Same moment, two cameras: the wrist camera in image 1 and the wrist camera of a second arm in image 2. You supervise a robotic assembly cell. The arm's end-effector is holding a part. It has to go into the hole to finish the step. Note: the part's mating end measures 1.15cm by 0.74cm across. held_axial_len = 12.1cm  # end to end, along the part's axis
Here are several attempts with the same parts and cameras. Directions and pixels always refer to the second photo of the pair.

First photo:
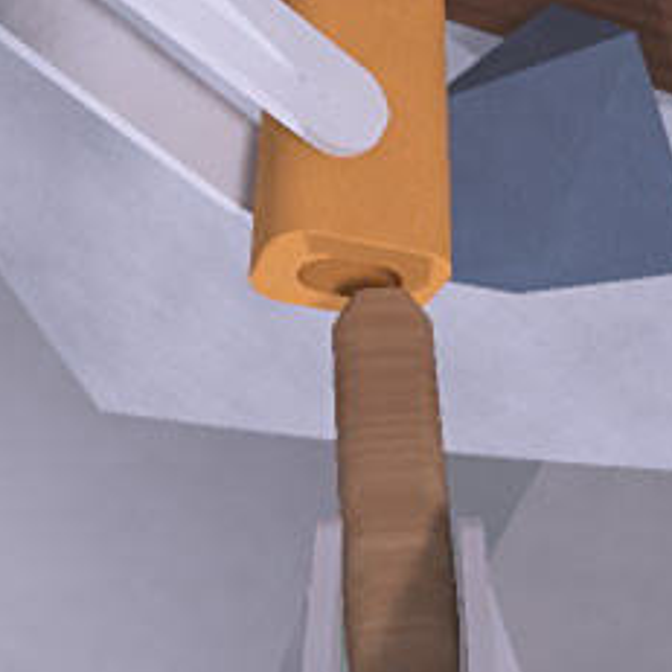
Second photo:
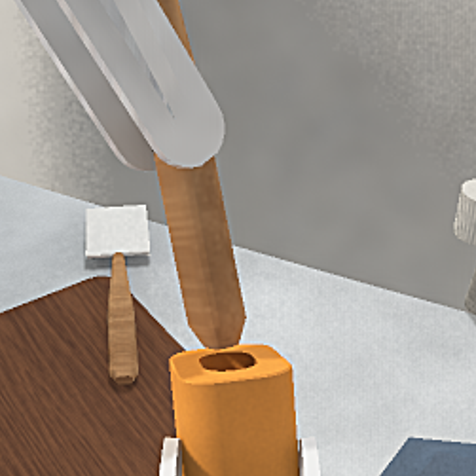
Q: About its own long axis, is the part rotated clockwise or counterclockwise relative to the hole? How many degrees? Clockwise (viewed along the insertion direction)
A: Counterclockwise, 21.2°
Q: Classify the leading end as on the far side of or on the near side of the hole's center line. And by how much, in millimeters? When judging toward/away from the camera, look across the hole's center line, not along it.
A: Far side, 3.6 mm
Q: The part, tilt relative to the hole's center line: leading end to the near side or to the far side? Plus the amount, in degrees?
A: Near side, 0.4°
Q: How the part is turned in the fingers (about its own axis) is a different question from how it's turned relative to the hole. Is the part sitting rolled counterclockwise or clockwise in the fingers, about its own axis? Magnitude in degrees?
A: Counterclockwise, 0.2°
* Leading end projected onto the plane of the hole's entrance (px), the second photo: (222, 356)

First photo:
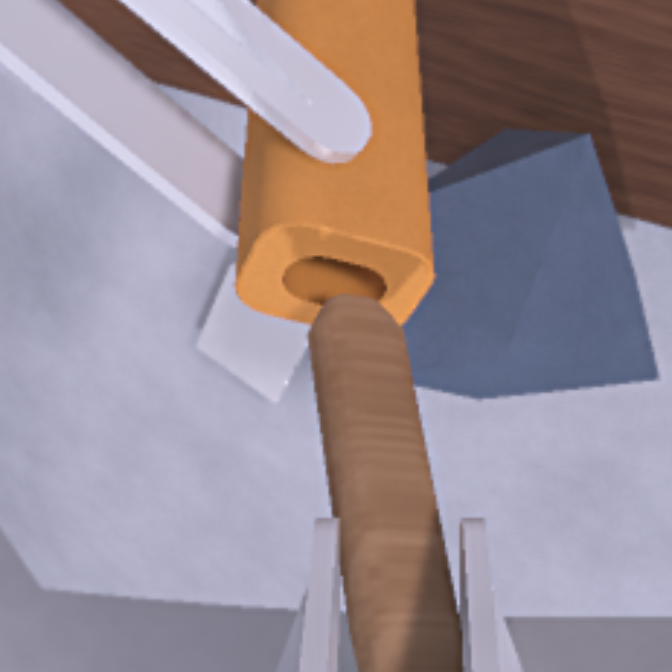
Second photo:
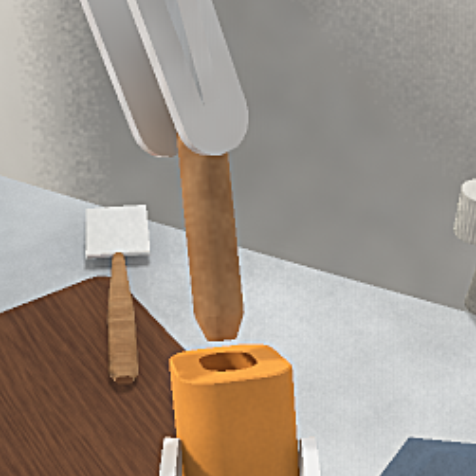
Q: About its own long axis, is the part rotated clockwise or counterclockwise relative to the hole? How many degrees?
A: Clockwise, 1.3°
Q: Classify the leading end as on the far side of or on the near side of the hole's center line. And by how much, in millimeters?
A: Far side, 1.8 mm
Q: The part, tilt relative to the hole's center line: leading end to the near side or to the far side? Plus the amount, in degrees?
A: Near side, 7.4°
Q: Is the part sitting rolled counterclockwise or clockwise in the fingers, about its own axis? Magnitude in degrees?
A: Clockwise, 25.2°
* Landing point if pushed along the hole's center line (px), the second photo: (223, 358)
